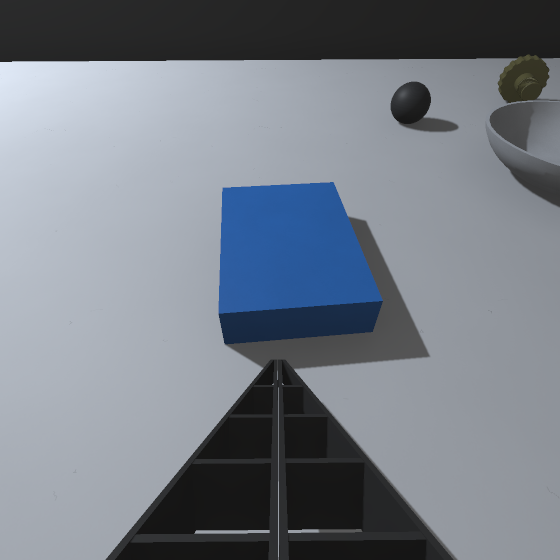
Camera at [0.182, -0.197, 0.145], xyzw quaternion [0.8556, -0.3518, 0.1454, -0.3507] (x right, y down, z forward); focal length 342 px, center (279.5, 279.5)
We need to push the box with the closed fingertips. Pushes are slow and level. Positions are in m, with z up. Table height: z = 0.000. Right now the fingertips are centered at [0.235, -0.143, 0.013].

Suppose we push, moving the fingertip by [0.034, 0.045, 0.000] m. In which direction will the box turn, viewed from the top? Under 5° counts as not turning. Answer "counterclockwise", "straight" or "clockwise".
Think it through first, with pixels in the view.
The push goes from [277, 370] to [264, 278].
In the view, it goes mostly up.
The center of mass is at [287, 250].
The push's line passes left of the center of mass.
Pushing up, left of the center of mass, turns it clockwise.
Answer: clockwise
